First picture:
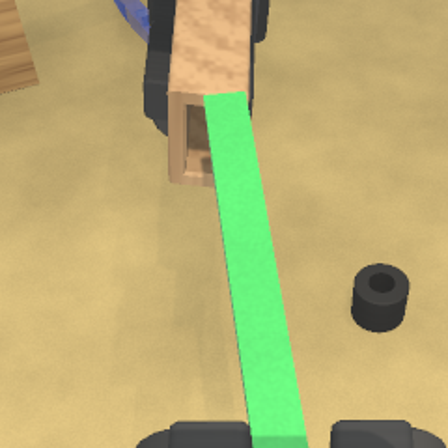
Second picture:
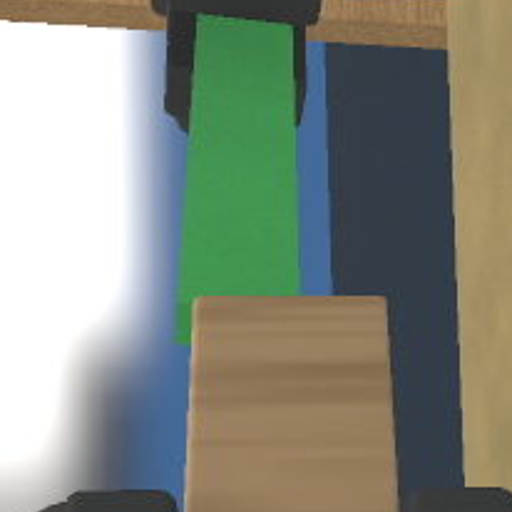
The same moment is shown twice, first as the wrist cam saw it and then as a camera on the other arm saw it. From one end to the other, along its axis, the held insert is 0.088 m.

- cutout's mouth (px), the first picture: [206, 143]
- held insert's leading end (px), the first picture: [227, 129]
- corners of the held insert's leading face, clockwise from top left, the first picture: [203, 95], [245, 91], [249, 160], [211, 164]
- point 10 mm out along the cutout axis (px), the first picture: [203, 183]
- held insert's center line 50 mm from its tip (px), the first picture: [265, 370]
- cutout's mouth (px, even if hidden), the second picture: [290, 332]
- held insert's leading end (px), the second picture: [236, 329]
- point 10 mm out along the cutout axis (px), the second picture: [289, 266]
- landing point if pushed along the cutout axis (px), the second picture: [235, 351]
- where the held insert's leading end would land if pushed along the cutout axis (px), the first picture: [228, 116]

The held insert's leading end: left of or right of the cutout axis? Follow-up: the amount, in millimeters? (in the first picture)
right, 3.7 mm

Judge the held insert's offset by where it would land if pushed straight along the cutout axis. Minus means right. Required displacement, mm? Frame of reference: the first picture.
3.7 mm

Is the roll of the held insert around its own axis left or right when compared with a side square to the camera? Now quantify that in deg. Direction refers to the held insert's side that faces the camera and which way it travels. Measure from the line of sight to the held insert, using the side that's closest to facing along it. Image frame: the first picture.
right, 3.0°

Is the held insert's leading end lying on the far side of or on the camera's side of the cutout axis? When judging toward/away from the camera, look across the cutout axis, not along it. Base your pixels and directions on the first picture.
camera's side

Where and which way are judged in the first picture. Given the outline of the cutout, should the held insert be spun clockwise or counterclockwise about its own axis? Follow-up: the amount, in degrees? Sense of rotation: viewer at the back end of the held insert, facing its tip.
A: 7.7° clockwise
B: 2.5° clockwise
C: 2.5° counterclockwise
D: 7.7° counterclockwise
A

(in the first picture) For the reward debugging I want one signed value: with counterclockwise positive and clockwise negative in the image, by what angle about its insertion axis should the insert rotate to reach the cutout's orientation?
-7.7°
